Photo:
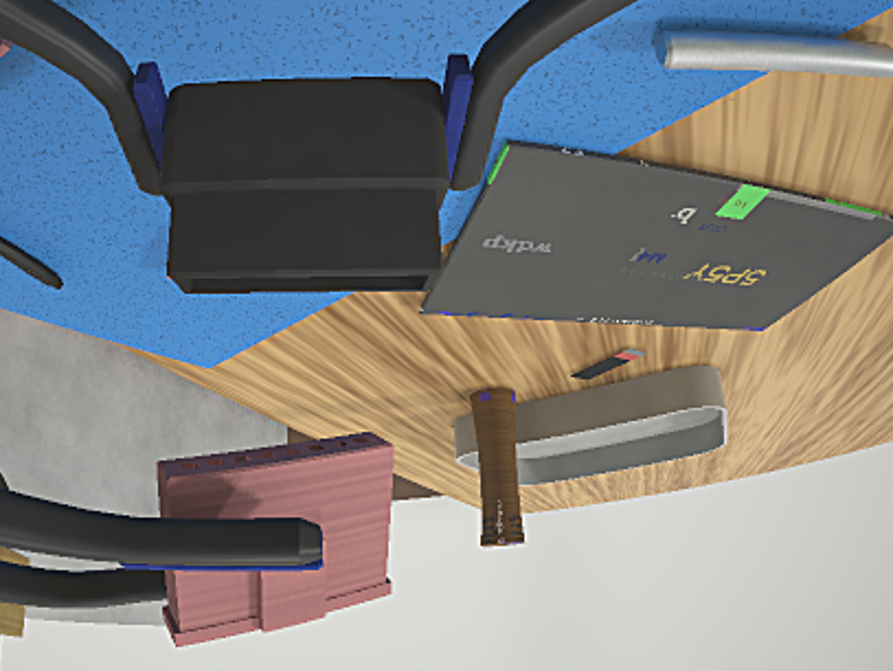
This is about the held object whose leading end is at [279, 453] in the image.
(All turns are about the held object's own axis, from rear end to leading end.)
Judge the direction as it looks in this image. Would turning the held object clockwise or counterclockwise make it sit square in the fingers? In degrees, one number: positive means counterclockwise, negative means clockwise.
-29.7
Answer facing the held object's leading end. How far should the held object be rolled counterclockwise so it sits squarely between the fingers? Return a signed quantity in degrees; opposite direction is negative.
-29.7
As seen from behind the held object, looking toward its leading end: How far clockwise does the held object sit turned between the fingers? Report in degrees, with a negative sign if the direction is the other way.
+29.7
